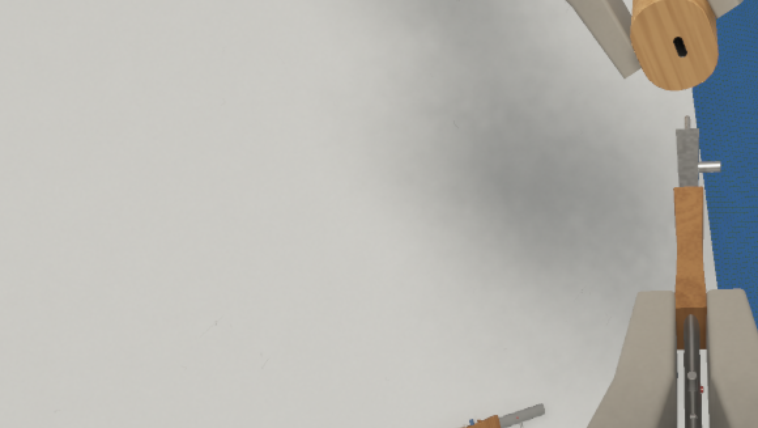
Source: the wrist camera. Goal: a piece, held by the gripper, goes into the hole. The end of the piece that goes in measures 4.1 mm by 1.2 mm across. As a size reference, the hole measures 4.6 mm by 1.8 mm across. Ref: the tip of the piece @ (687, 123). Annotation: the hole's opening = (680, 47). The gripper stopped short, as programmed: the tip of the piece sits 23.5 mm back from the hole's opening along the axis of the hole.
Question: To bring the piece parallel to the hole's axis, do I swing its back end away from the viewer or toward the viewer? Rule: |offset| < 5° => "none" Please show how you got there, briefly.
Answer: If it were straight, the piece would be seen about 33° from end-on
It's seen about 33° from end-on
Its back end leans 33 - 33 = 0°
Final answer: none
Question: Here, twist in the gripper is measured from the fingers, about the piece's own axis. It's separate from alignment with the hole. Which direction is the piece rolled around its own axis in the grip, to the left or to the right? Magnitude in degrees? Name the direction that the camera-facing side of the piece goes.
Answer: 0°
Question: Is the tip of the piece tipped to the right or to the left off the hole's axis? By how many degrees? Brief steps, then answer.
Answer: Tip at (687, 123)
50 mm back along its center line: (691, 310)
If it were straight, that would be at (691, 310)
The difference has a component of 0.5 px to the left
At about 6.49 px/mm, that's 0.5 / 6.49 = 0.1 mm
Its back end leans asin(0.1 / 50) = 0° that way
Final answer: 0°
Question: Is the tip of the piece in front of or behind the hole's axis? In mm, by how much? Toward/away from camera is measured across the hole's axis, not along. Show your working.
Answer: Tip at (687, 123), hole at (680, 47)
Gap along the axis ≈ 23.5 mm
Pushed straight in, it lands at (686, 62)
Its miss has a component of 15.6 px away from the viewer
Scale that way ≈ 4.33 px/mm
Offset = 15.6 / 4.33 = 3.6 mm
Final answer: Behind, 3.6 mm
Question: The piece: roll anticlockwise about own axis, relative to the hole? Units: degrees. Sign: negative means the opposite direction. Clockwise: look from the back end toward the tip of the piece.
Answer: -18
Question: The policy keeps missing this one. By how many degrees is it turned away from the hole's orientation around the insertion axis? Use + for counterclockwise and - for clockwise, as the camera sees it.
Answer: -18°
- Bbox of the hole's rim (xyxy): [673, 37, 686, 56]
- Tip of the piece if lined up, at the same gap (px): (681, 108)
